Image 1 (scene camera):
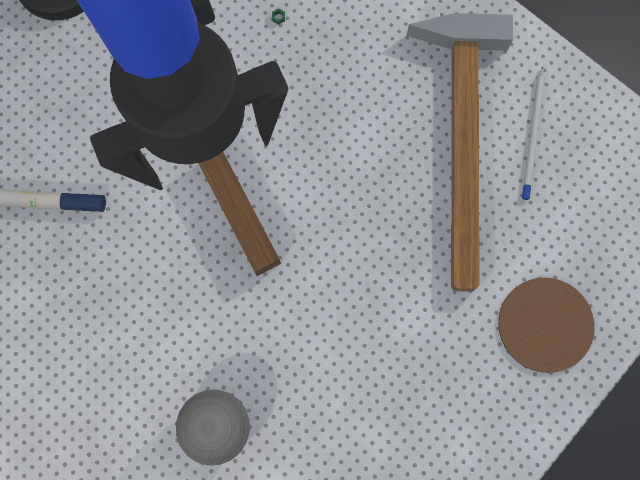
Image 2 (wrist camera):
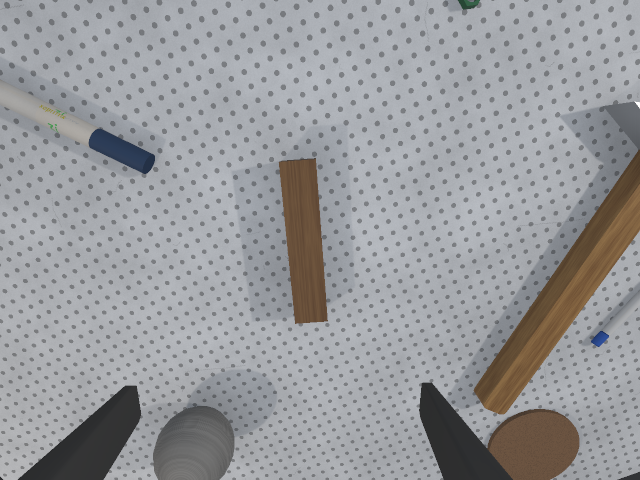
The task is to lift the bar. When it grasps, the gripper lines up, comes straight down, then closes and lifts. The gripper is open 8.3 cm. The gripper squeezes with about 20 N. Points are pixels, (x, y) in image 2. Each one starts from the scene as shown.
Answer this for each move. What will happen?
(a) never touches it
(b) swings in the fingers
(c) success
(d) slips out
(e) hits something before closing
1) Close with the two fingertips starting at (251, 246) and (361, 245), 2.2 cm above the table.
c
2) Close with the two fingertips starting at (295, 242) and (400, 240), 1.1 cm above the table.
e
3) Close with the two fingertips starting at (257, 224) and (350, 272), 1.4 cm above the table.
d
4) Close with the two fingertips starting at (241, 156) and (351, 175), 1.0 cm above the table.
c
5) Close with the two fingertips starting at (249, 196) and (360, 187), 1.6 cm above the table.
c
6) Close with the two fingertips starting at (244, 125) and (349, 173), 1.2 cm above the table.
d
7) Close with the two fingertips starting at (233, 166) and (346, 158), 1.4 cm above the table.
c
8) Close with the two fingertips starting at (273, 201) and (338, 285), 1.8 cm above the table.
d
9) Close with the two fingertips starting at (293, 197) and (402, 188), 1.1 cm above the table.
e
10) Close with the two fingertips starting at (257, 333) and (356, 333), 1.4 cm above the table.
a
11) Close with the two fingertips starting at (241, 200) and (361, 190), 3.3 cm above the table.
a
